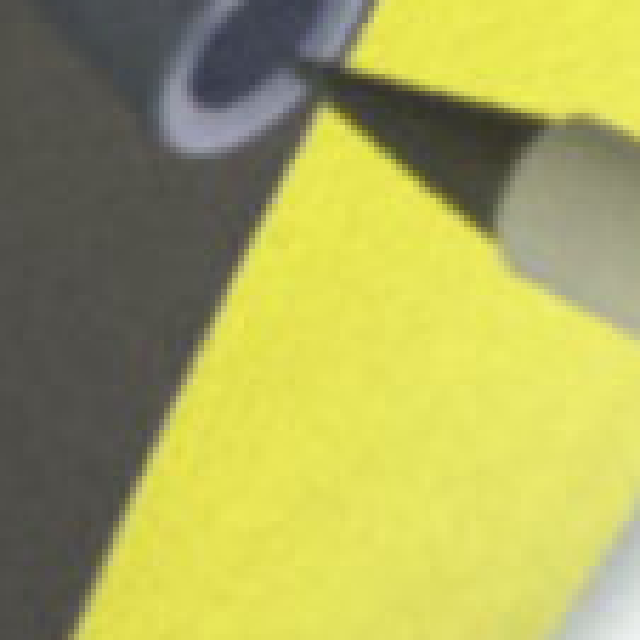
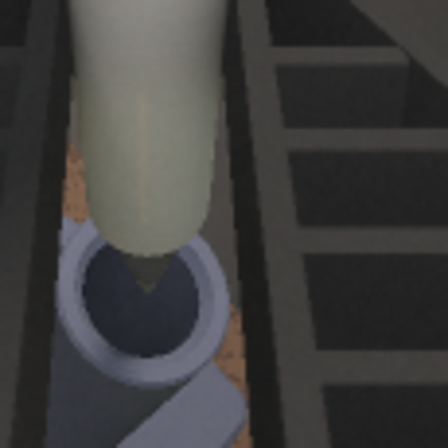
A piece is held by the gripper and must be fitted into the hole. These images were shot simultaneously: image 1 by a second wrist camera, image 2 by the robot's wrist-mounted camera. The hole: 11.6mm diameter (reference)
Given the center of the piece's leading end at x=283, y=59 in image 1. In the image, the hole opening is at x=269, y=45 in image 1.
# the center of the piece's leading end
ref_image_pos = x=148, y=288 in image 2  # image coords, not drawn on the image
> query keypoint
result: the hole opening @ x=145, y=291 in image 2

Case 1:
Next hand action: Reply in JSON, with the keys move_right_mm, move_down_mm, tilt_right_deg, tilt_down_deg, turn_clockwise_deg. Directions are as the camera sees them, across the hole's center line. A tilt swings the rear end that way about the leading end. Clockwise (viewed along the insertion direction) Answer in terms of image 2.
{"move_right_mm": 0.3, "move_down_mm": -0.4, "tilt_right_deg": 19, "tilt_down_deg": -2, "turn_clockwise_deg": 0}
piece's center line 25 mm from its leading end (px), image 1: x=612, y=225
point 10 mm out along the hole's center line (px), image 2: x=181, y=250
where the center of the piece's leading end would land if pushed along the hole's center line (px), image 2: x=142, y=294
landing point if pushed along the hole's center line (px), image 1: x=266, y=43
